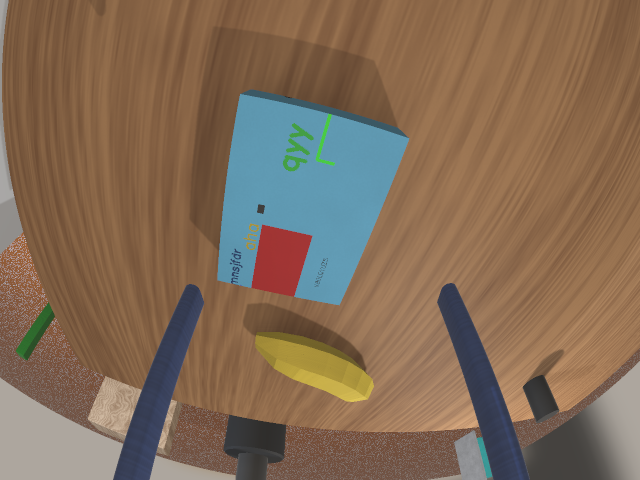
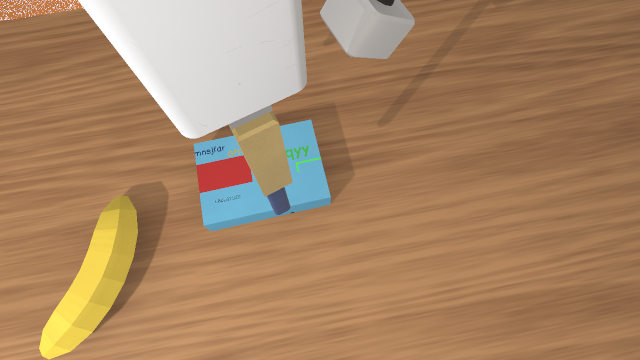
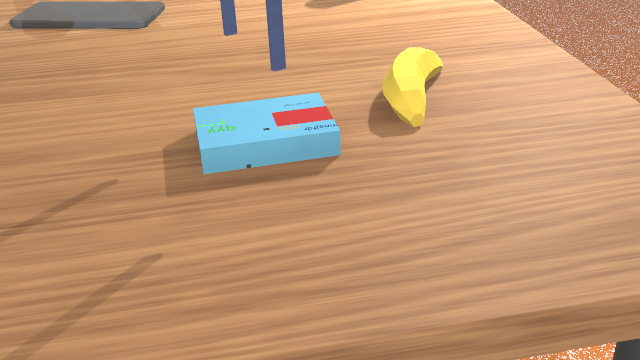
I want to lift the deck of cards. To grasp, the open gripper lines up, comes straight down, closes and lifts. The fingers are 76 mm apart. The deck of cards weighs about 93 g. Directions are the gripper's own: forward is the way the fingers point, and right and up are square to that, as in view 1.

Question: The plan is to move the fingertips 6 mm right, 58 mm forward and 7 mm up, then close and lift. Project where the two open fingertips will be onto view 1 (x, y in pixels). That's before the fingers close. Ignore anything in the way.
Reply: (250, 194) and (413, 194)

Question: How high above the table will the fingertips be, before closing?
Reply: 8 mm

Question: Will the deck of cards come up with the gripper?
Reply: No

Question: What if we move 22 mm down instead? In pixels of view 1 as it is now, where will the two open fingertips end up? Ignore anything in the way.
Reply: (218, 336) and (423, 335)

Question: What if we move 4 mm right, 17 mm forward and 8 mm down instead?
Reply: (231, 279) and (431, 278)

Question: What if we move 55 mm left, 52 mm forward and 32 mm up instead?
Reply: (121, 159) and (276, 144)

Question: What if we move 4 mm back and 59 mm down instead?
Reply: (237, 392) and (405, 392)

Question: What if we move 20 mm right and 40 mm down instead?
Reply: (277, 365) and (457, 356)
